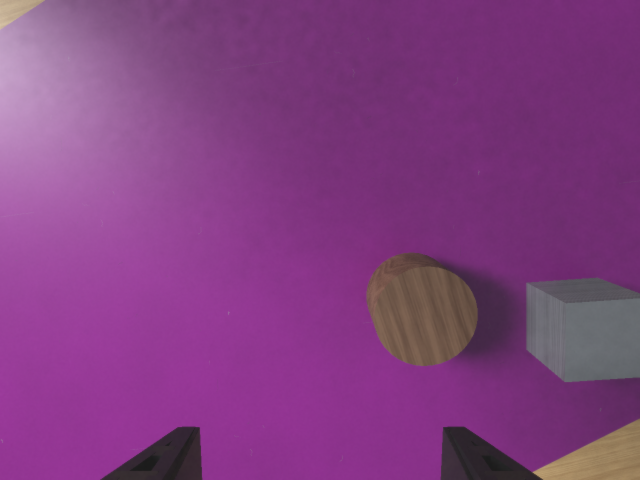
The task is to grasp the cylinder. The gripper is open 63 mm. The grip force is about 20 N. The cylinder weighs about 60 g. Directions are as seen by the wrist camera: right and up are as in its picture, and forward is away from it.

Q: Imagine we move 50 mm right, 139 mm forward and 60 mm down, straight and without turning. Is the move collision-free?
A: Yes.

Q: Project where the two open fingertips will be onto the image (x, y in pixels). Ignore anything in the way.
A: (352, 439) and (460, 439)

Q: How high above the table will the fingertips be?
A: 31 mm
